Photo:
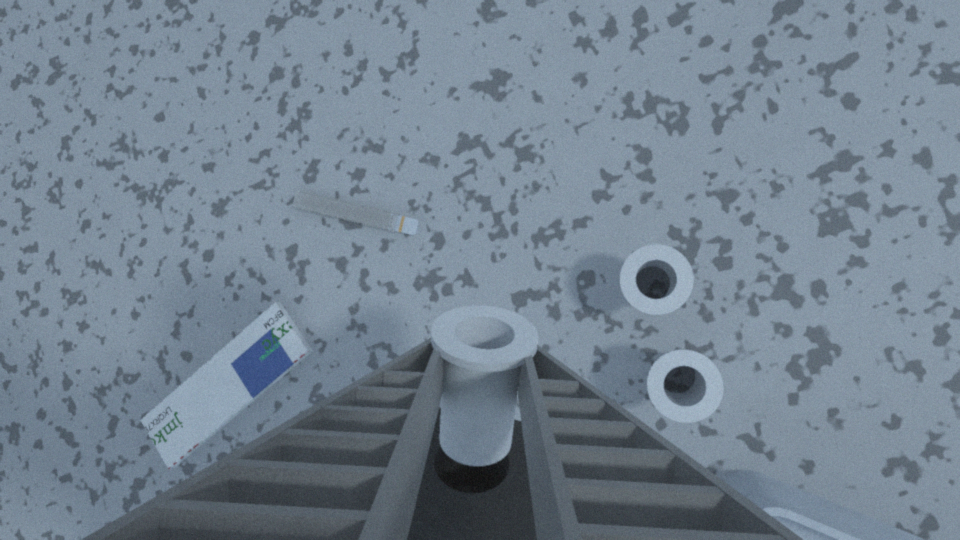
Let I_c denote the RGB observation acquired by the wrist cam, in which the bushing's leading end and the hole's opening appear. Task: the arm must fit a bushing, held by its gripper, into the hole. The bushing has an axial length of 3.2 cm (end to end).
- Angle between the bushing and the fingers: 71°
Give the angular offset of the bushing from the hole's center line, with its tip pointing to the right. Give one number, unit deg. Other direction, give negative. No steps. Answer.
-2
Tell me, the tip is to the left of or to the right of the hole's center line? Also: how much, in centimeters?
Right, 0.1 cm
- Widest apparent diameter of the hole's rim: 75 px
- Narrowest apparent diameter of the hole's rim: 59 px
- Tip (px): [475, 439]
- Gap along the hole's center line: 0.8 cm
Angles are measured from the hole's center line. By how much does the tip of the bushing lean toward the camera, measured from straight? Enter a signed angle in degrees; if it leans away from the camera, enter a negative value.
4°
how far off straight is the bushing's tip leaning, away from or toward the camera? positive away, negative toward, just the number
-4°
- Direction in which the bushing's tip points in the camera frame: [-0.07, 0.90, 0.44]
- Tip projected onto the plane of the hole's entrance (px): [474, 461]
